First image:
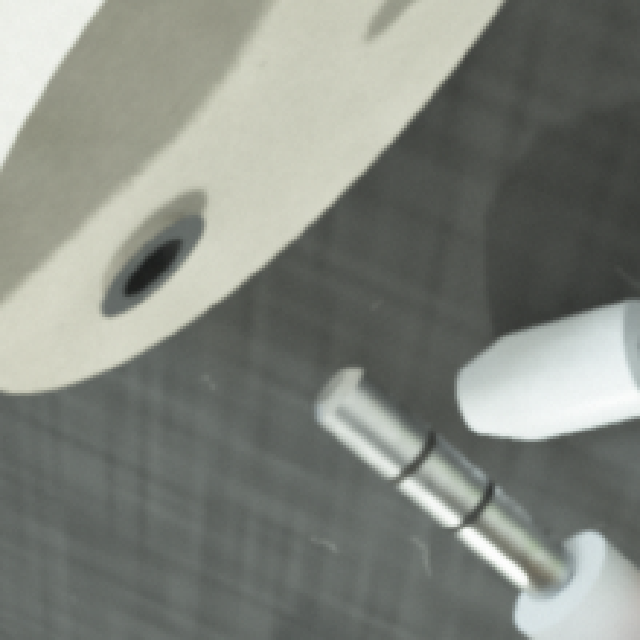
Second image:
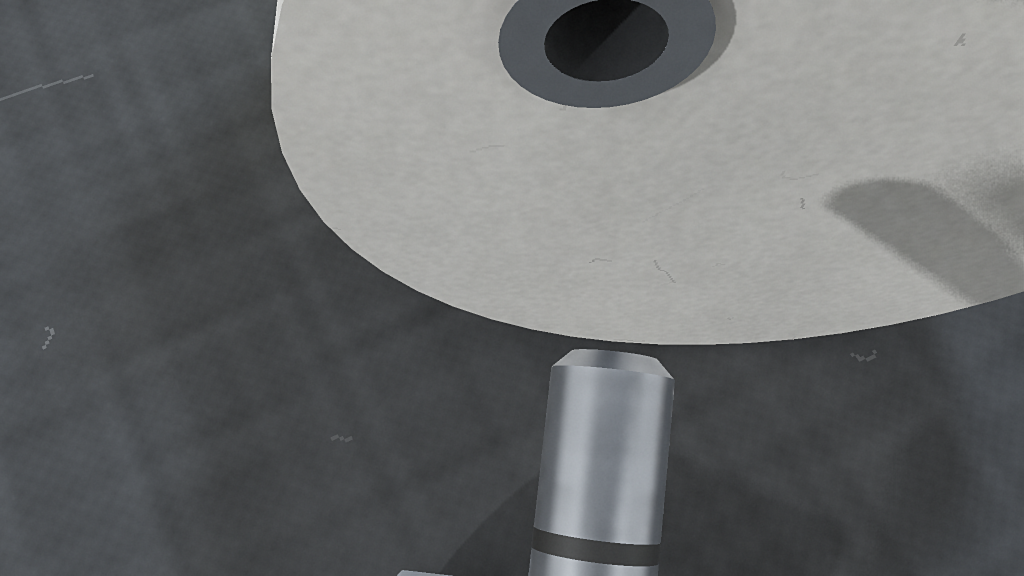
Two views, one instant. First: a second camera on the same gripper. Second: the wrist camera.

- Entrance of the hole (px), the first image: (153, 267)
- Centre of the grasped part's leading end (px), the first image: (330, 387)
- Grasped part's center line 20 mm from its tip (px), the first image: (490, 523)
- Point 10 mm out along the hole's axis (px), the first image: (246, 356)
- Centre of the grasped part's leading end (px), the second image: (614, 355)
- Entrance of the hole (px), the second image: (606, 42)
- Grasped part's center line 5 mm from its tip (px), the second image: (604, 453)
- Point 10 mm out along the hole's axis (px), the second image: (620, 202)
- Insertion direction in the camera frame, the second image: [-0.03, -0.91, 0.42]
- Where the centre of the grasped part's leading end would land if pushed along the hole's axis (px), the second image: (594, 99)
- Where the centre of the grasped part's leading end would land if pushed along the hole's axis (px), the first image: (189, 249)
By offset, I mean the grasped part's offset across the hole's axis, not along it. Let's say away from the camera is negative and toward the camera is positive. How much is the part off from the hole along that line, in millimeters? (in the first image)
-3.9 mm
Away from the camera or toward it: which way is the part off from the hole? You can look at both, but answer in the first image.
away
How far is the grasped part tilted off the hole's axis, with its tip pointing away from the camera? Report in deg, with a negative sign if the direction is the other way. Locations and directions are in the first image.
-17
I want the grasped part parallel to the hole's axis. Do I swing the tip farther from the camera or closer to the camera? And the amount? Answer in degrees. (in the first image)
17° farther
